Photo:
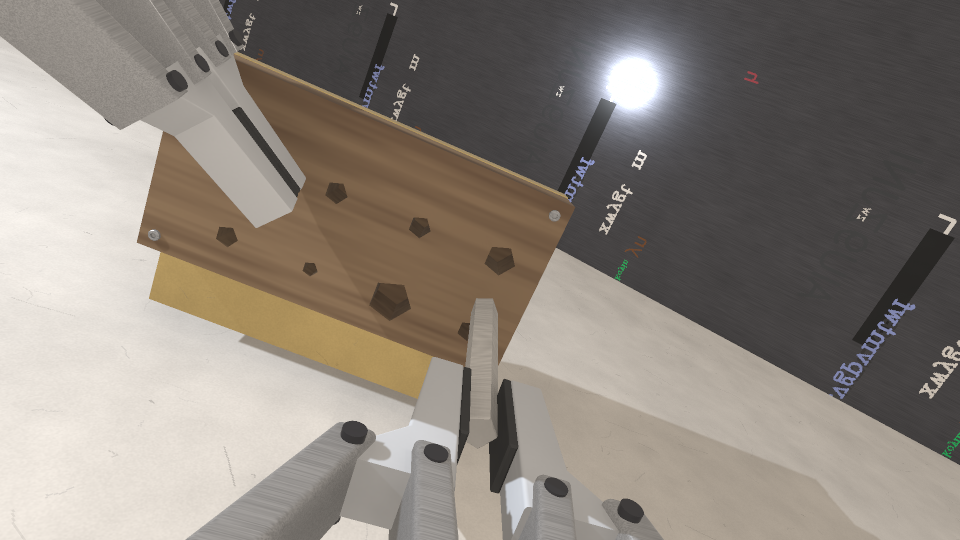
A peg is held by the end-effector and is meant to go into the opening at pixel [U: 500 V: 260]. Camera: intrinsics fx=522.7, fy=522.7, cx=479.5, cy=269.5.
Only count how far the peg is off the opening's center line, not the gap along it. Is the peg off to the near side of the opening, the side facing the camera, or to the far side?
far
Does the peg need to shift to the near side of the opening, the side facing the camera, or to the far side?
near
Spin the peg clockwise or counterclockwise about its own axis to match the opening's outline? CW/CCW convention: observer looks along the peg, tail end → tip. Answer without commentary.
Clockwise
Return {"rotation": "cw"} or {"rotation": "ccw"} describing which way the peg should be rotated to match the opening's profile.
{"rotation": "cw"}
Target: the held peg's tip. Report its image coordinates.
(484, 308)
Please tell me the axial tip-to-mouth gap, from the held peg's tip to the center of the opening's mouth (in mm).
7.6
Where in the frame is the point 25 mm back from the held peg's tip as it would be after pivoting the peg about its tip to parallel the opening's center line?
(484, 338)
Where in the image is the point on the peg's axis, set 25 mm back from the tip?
(482, 342)
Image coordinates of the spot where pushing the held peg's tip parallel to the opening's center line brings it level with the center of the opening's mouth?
(484, 300)
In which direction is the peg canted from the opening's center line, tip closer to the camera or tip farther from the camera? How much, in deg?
3° closer
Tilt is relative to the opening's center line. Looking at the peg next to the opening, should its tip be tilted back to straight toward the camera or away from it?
Its tip should be tilted back away from the camera.
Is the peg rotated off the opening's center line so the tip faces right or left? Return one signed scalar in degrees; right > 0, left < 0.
2
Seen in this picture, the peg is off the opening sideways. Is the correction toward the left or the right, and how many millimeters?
Toward the right, 6.6 mm
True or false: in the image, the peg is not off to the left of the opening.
False
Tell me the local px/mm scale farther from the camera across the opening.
2.7
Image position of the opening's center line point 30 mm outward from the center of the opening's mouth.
(503, 287)
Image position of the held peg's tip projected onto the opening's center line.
(500, 266)
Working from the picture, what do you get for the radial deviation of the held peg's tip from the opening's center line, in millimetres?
16.7
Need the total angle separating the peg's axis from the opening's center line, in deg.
4
